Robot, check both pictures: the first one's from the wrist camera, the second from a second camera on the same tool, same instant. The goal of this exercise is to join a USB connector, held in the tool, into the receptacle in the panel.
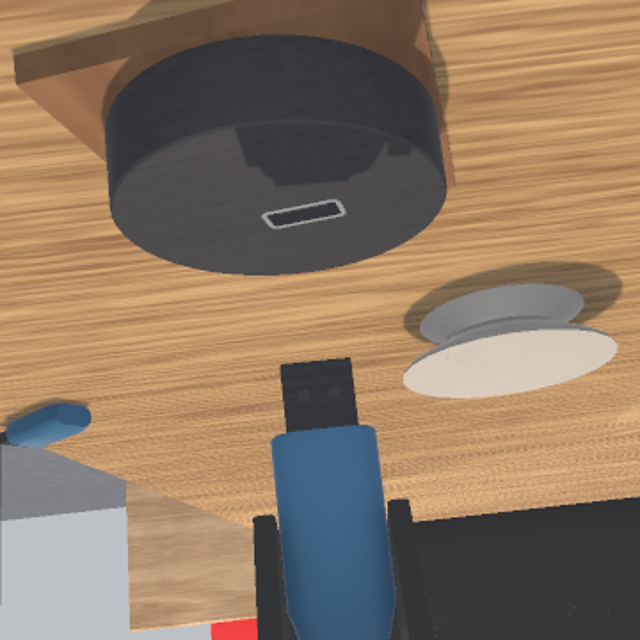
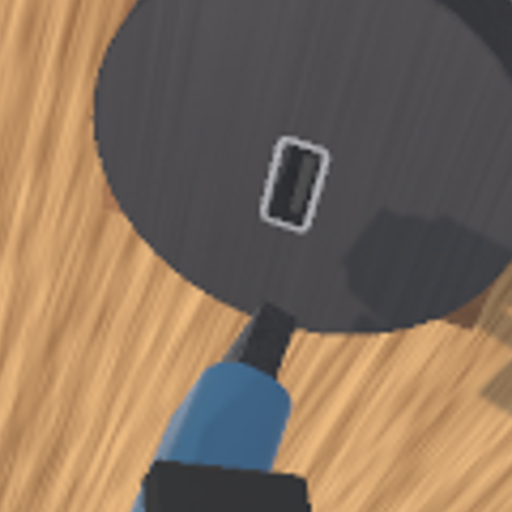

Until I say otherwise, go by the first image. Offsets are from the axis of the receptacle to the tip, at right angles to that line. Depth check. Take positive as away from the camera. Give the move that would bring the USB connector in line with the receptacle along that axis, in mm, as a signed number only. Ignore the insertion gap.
+2.9
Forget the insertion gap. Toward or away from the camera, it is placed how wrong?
Too much toward the camera
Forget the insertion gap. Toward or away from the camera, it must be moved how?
Away from the camera
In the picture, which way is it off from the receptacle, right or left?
left
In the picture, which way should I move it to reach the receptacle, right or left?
right
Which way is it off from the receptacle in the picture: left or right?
Left
